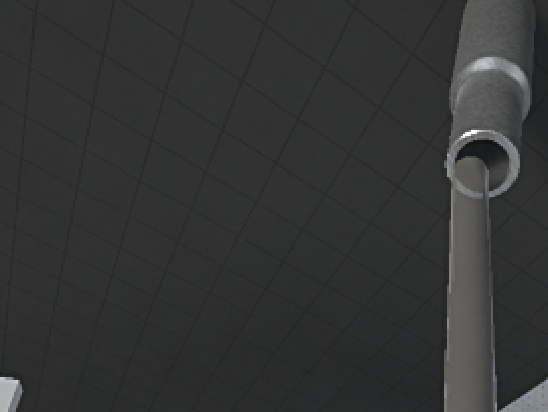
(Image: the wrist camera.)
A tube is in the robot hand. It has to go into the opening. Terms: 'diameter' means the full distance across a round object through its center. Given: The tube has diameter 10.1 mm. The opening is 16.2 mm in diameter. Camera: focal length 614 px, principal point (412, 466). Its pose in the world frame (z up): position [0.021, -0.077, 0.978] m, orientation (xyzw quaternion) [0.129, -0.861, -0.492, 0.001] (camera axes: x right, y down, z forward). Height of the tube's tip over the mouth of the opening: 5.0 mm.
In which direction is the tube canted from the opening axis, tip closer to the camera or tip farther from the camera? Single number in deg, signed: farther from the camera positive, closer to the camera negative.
5.7

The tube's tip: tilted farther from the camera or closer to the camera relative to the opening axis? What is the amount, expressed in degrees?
5.7 degrees farther

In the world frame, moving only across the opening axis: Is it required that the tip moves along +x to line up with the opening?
no

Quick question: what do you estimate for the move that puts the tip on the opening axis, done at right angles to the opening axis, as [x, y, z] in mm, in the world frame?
[-3.2, -0.3, 0.0]

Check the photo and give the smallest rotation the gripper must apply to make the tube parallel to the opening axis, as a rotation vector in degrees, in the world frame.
[-6, 3, 0]

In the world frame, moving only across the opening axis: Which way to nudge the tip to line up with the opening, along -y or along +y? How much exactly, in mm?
0 mm

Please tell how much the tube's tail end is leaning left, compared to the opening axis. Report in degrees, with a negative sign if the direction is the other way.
-3.9

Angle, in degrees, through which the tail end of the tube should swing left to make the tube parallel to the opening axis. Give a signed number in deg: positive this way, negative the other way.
3.9
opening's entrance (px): (482, 166)
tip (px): (469, 175)
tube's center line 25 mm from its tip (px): (469, 225)
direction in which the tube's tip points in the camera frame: [0.05, -0.80, 0.60]
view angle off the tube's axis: 27.6 degrees
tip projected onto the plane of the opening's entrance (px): (471, 164)
